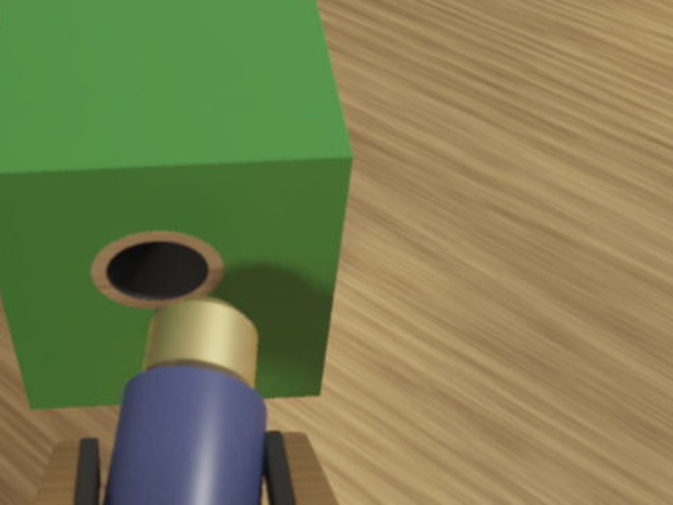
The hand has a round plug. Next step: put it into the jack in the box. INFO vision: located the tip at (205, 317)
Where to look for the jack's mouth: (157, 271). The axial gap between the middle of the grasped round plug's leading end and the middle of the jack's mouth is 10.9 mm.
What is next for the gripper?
Tilt the round plug's back end 10° right, pivoting on its tip. Move the round plug 7.2 mm left and 3.4 mm to the far side. Then slide it straight in.
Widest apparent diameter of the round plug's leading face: 74 px
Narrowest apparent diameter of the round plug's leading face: 41 px
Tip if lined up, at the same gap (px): (158, 331)
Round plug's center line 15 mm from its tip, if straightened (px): (211, 412)
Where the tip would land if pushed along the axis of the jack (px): (201, 257)
